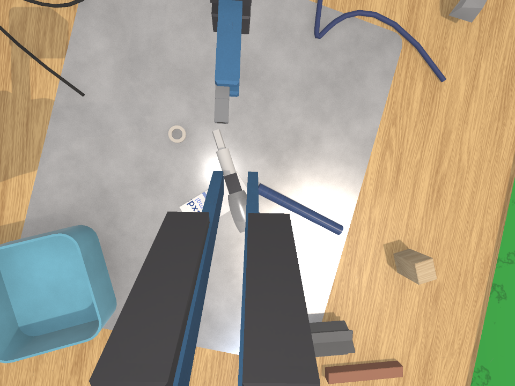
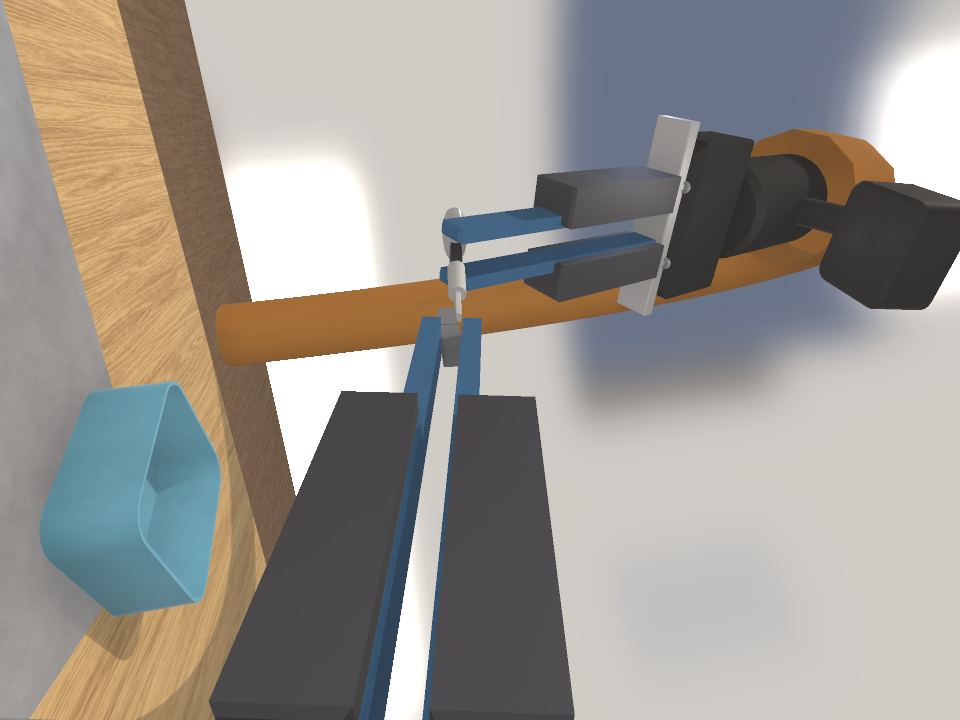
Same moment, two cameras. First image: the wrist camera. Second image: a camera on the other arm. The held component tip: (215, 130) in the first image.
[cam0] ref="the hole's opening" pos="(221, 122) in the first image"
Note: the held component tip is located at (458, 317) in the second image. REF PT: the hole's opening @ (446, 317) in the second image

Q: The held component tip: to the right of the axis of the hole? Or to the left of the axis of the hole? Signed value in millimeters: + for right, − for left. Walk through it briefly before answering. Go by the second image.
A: Leading end at (458, 317), hole at (446, 317)
Gap along the axis ≈ 5.0 mm
Pushed straight in, it lands at (459, 324)
Its miss has a component of 12.3 px right
Scale that way ≈ 3.27 px/mm
Offset = 12.3 / 3.27 = 3.8 mm
Answer: 3.8

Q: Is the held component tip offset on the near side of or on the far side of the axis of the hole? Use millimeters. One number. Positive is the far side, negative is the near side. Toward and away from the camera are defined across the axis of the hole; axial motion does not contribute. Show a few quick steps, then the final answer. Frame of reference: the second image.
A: The second image: leading end at (458, 317), hole at (446, 317)
The first image: leading end at (215, 130), hole at (221, 122)
Let g be the gap along the axis, d the offset away from the second image's camera, and s the offset to the right in the second image
s ≈ 3.8 mm
In the second image it looks -0.6 mm out along the axis: 0.43 g - 0.9 d + 0.02 s = -0.6
In the first image it looks 4.0 mm out along the axis: 0.98 g - 0.03 d - 0.21 s = 4.0
Solving: g = 5.0 mm, d = 3.1 mm
Answer: 3.1

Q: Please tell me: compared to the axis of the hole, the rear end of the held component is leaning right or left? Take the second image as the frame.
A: right

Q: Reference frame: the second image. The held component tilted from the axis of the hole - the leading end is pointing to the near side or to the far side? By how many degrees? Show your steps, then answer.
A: Leading end at (458, 317)
50 mm back along its center line: (454, 222)
If it were straight, that would be at (446, 263)
The difference has a component of 41.4 px to the near side
At about 2.54 px/mm, that's 41.4 / 2.54 = 16.3 mm
Its rear end leans asin(16.3 / 50) = 19° that way, so its leading end points to the far side
Answer: far side, 19°
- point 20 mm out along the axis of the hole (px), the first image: (219, 160)
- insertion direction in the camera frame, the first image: [0.04, -1.00, -0.01]
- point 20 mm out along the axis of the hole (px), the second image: (441, 292)
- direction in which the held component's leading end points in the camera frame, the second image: [0.05, 0.76, -0.65]
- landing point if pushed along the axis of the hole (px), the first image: (216, 120)
